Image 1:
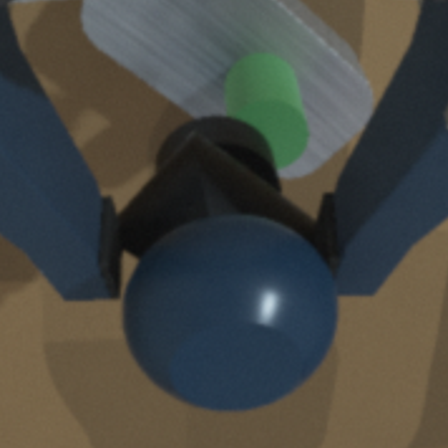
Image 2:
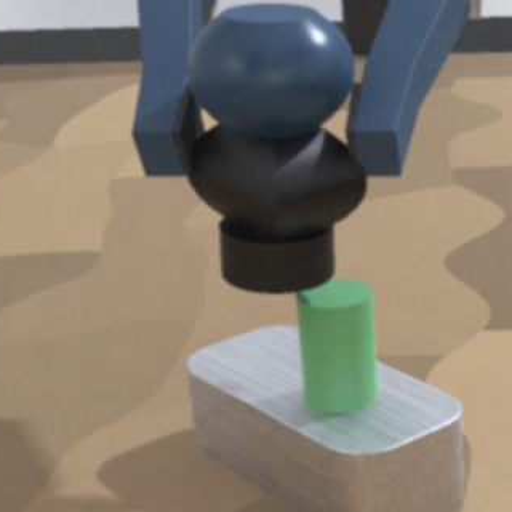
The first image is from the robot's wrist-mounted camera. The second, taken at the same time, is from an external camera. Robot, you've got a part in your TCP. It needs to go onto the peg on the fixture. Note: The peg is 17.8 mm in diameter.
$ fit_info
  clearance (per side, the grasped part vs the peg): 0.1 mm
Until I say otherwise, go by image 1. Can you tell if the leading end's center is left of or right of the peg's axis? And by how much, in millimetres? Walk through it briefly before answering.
Leading end at [214, 168], peg at [268, 136]
Gap along the axis ≈ 6.4 mm
Pushed straight on, it lands at [214, 153]
Its miss has a component of 54.7 px left
Scale that way ≈ 4.59 px/mm
Offset = 54.7 / 4.59 = 11.9 mm
So: Left, 11.9 mm
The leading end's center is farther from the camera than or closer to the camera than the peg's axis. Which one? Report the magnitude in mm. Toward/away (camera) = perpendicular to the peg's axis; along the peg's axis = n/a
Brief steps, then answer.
Image 1: leading end at [214, 168], peg at [268, 136]
Image 2: leading end at [278, 273], peg at [334, 293]
Let g be the gap along the axis, d the offset away from image 1's camera, and s the offset to the right in image 1
s ≈ -11.9 mm
In image 1 it looks 5.2 mm out along the axis: 0.49 g + 0.87 d + 0.07 s = 5.2
In image 2 it looks 5.2 mm out along the axis: 0.93 g - 0.37 d - 0.05 s = 5.2
Solving: g = 6.3 mm, d = 3.4 mm
So: Farther, 3.4 mm
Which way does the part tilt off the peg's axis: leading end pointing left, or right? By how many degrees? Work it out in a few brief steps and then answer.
Leading end at [214, 168]
50 mm back along its center line: [232, 337]
If it were straight, that would be at [216, 338]
The difference has a component of 16.5 px right
At about 6.41 px/mm, that's 16.5 / 6.41 = 2.6 mm
Its back end leans asin(2.6 / 50) = 3° that way, so its leading end points left
So: Left, 3 degrees
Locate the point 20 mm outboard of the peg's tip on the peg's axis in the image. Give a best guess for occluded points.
[275, 186]
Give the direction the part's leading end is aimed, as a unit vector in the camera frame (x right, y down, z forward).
[-0.08, -0.69, 0.72]
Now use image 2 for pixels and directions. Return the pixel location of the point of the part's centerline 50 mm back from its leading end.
[270, 46]
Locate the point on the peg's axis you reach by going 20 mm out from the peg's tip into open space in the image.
[328, 208]
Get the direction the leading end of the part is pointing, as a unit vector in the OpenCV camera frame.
[0.00, 0.87, 0.49]
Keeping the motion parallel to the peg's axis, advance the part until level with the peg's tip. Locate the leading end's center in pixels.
[280, 299]
